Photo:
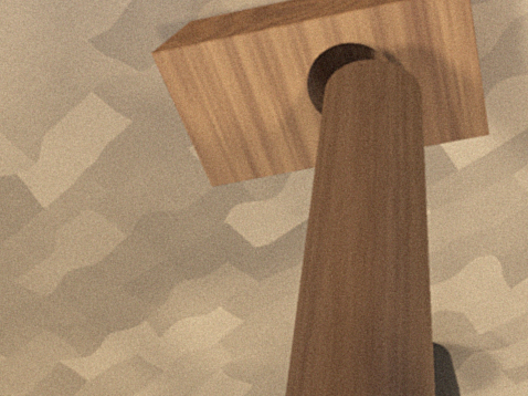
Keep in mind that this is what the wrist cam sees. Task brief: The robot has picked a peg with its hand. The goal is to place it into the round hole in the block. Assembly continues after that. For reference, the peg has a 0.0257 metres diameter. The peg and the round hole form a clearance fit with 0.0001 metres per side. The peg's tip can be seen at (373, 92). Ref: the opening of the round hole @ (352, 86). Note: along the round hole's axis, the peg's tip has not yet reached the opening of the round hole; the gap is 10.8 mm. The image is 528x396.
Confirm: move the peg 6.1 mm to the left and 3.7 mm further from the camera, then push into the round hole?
No. Tilt the peg's back end 3° to the left and 20° nearer to the camera, pivoting on its leading end. Then make that move, and guide it straight in.
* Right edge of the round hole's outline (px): (397, 93)
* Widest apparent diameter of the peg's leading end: 81 px
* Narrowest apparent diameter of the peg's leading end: 60 px
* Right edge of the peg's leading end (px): (413, 97)
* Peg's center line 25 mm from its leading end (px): (370, 164)
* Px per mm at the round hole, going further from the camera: 3.2
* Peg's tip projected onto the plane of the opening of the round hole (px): (375, 78)
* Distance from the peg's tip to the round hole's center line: 7.1 mm
